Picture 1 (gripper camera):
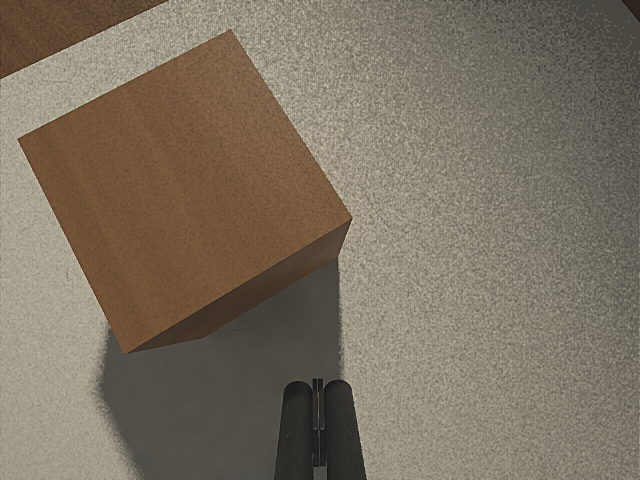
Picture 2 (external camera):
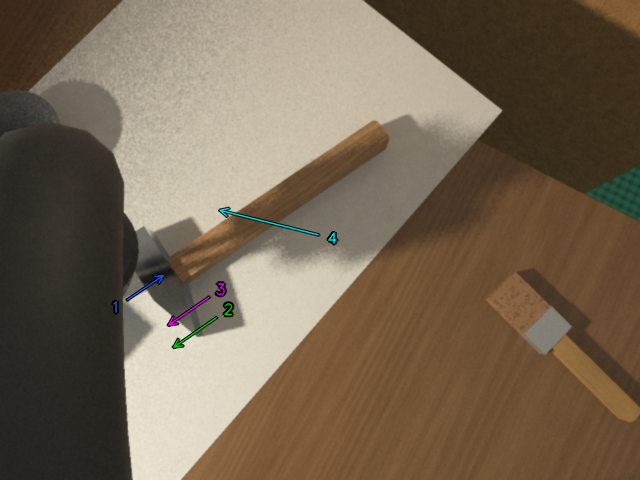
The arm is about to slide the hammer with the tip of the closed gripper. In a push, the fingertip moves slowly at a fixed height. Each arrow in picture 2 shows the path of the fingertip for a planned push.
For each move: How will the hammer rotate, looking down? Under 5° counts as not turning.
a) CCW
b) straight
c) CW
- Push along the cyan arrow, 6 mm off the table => a
